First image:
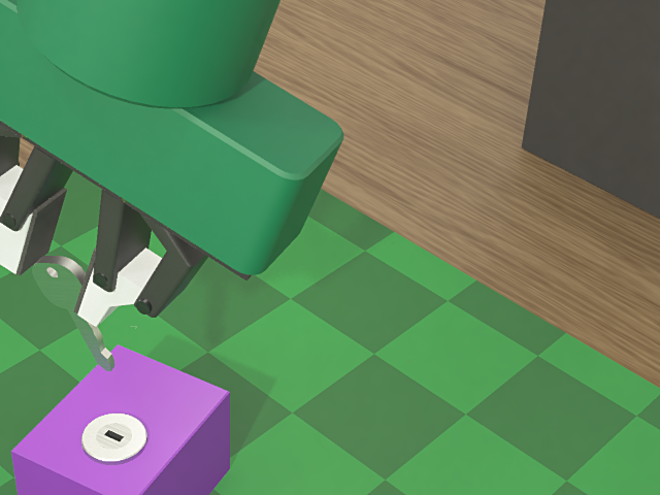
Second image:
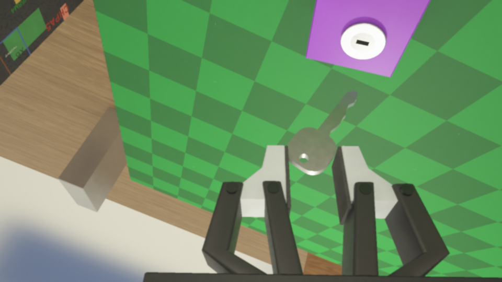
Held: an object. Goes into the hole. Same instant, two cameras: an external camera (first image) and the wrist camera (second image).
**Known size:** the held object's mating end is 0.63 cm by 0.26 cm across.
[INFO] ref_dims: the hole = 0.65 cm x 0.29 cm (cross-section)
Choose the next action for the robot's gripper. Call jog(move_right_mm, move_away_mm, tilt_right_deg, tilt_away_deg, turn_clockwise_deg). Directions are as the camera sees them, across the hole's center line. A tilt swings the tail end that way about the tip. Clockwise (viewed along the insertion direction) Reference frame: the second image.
jog(-1.6, -1.3, 21, -4, 2)
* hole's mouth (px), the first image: (114, 436)
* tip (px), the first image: (110, 368)
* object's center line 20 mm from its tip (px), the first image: (85, 322)
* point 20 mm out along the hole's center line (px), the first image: (110, 394)
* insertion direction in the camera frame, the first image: [-0.05, 0.78, 0.62]
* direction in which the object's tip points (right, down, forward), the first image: [0.31, 0.78, 0.54]
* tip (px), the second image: (355, 93)
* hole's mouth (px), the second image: (362, 42)
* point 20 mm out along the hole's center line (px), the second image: (356, 69)
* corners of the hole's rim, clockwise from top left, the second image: (356, 39), (369, 41), (368, 46), (355, 43)
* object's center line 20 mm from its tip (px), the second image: (332, 123)
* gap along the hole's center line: 33.7 mm
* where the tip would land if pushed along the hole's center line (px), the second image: (365, 45)
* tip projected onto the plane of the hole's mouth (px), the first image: (116, 440)
